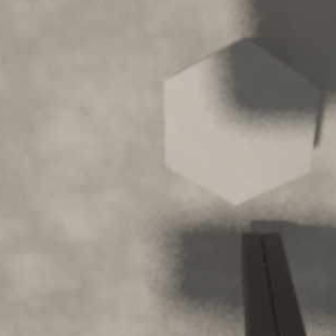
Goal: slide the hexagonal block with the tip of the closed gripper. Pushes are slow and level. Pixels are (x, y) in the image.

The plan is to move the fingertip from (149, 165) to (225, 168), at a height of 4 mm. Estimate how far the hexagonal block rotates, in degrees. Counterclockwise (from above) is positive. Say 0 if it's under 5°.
20
